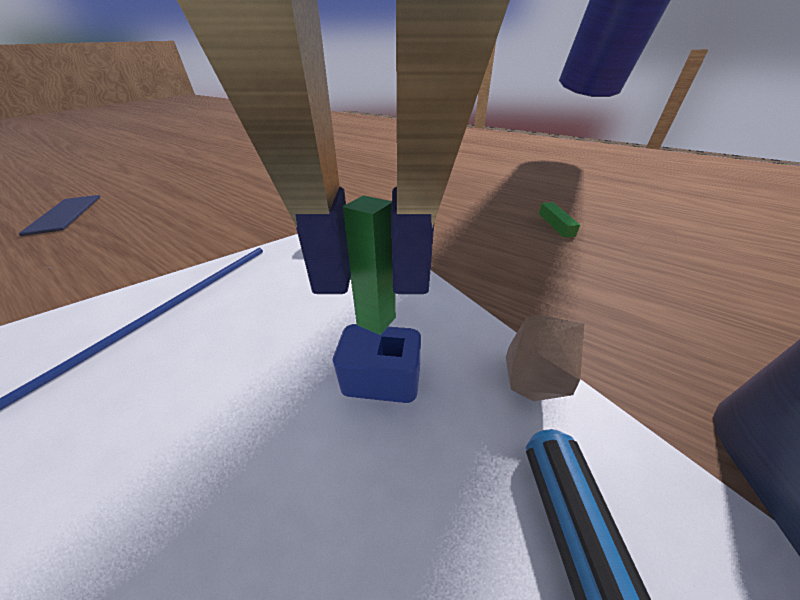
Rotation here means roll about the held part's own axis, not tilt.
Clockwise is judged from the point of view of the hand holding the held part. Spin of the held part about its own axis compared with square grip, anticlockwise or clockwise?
Clockwise
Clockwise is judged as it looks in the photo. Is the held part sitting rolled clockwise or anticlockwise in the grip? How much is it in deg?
Clockwise, 30 deg
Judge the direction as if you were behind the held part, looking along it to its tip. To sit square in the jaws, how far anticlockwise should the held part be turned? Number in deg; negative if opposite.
30
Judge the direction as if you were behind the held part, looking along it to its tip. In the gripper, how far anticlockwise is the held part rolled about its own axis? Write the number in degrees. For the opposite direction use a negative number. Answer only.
-30
